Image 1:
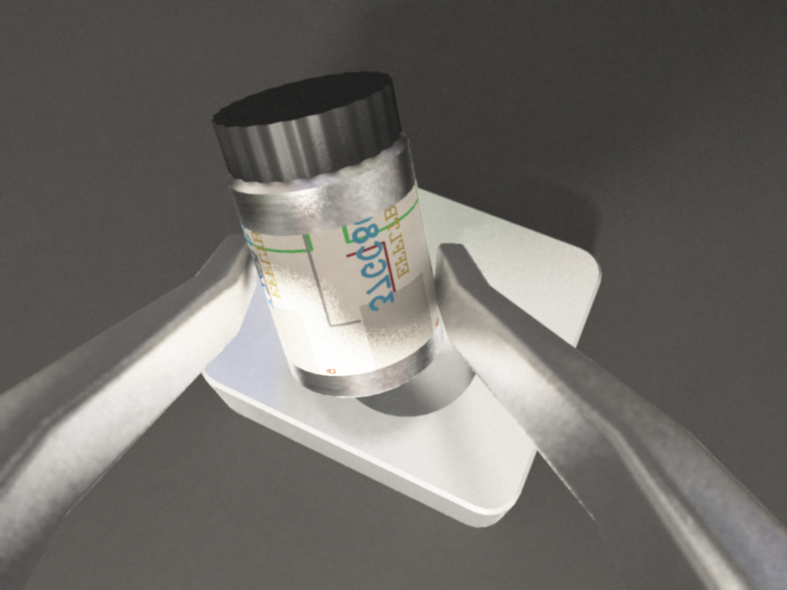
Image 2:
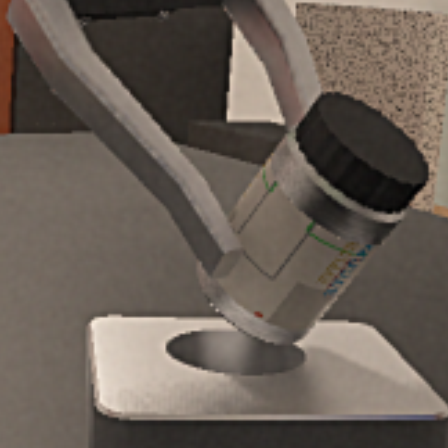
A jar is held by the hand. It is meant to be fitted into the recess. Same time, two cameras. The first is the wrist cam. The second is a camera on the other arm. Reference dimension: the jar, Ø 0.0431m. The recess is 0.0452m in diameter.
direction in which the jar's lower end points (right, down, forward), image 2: [-0.52, 0.67, 0.52]
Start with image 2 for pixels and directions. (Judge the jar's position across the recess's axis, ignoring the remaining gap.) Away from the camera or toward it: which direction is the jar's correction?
Toward the camera.
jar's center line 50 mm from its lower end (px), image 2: (336,186)
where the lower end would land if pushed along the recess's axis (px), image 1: (371,369)
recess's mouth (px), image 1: (406,344)
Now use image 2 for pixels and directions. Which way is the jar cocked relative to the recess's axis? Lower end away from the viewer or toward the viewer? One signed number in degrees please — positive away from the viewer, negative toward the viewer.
22
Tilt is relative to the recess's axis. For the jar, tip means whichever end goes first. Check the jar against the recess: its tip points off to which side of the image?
Left
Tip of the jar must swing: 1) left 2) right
2
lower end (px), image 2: (251,297)
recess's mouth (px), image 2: (235,350)
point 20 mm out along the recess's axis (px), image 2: (240,290)
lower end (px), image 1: (368,351)
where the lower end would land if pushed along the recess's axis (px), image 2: (248,339)
